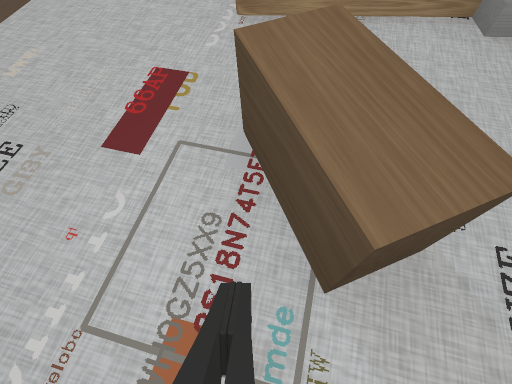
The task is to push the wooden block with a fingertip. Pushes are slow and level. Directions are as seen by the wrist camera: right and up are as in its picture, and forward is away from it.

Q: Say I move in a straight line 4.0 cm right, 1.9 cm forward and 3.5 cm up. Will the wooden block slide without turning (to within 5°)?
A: No.

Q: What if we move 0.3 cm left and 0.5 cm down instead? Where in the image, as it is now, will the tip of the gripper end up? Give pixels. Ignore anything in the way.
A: (228, 311)

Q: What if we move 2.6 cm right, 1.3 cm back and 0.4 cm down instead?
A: (314, 327)

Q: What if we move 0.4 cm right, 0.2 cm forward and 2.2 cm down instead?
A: (246, 355)

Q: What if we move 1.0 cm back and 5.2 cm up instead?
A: (234, 153)

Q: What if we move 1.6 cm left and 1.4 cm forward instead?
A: (202, 284)

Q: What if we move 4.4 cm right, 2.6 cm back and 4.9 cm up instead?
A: (391, 154)
